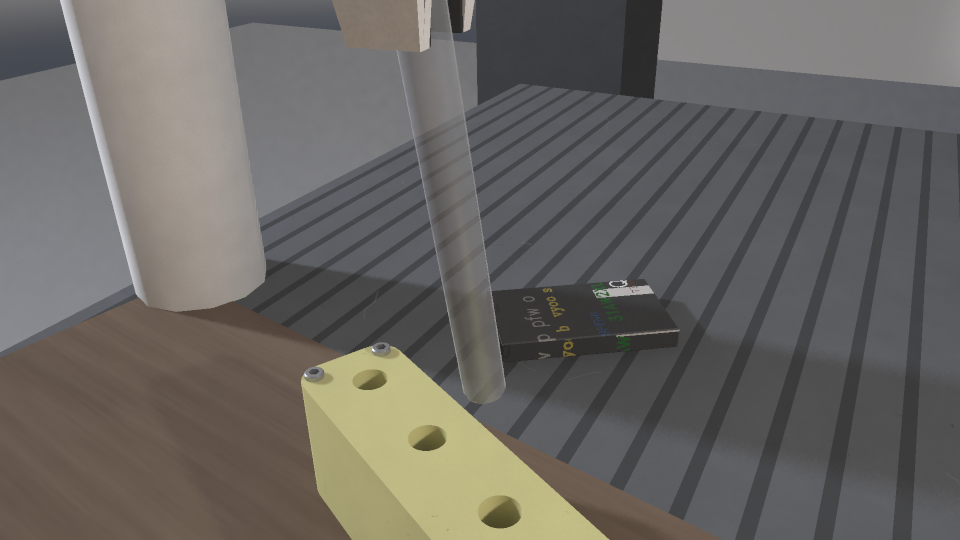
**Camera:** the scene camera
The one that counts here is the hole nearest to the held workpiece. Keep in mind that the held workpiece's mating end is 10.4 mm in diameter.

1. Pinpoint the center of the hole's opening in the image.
(499, 511)
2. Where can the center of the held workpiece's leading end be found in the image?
(484, 390)
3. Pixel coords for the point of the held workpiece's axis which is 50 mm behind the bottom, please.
(453, 212)
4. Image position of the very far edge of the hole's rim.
(499, 495)
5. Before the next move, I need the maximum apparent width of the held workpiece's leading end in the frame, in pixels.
38 px
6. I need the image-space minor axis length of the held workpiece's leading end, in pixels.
26 px
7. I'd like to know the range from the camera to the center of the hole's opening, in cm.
21.0 cm
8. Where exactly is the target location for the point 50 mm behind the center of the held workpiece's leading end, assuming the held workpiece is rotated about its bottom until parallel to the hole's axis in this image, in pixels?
(481, 198)
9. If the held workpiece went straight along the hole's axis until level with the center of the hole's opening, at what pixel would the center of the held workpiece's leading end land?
(486, 506)
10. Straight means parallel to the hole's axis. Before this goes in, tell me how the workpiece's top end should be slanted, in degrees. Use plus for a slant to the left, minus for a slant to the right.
-7°
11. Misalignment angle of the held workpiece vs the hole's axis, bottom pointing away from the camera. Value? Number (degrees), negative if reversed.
6
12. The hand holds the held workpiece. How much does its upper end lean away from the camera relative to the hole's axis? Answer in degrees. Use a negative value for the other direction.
-6
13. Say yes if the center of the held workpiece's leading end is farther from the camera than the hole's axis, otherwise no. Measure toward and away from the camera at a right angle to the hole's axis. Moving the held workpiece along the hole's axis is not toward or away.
yes
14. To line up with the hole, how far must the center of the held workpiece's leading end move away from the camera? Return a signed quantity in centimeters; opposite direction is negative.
-0.19
